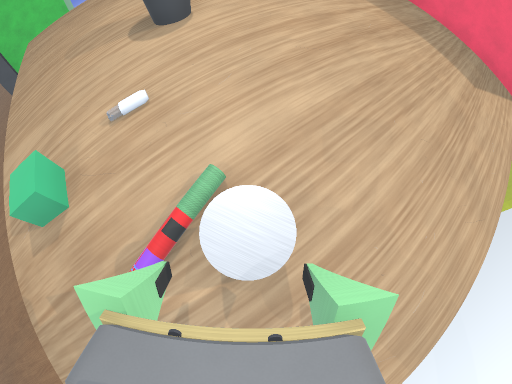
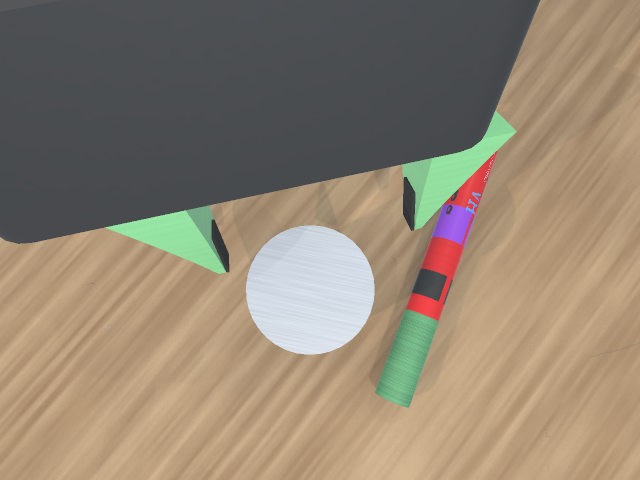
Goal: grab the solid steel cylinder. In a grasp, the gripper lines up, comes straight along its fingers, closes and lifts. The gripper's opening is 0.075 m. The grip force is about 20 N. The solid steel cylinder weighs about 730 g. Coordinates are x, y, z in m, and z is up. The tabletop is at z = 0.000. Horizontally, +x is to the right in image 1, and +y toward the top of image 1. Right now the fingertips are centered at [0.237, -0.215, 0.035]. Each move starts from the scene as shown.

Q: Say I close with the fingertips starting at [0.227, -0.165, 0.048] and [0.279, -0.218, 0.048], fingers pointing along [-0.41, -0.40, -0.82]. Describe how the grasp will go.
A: It's held firmly, and lifts cleanly.

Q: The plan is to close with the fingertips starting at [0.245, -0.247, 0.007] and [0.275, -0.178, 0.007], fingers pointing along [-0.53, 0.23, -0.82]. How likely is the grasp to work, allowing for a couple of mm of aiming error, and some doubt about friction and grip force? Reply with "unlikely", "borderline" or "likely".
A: unlikely

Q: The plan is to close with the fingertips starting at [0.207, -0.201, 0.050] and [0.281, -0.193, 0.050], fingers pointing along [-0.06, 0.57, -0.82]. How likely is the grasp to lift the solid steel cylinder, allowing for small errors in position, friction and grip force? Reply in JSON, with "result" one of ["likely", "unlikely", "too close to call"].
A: {"result": "likely"}

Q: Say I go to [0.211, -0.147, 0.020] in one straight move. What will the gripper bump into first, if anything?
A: The solid steel cylinder

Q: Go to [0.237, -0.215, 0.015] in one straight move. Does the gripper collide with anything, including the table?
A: No

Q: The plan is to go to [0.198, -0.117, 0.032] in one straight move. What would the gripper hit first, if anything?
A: The solid steel cylinder

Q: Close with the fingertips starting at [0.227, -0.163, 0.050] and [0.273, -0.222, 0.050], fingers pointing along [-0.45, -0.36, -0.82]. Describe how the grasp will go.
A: It's held firmly, and lifts cleanly.

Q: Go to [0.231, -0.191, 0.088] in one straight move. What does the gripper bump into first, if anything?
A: Nothing

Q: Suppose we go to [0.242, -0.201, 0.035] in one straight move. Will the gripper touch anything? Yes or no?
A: No
